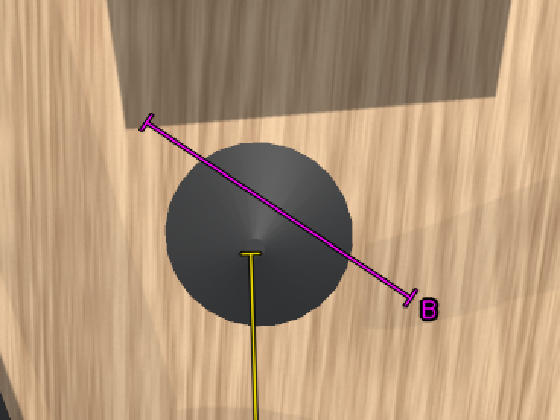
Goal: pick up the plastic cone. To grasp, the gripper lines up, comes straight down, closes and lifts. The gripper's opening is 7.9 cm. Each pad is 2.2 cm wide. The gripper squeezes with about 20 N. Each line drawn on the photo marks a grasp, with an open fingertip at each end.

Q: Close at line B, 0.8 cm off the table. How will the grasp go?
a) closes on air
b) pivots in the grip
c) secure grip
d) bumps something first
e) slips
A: e
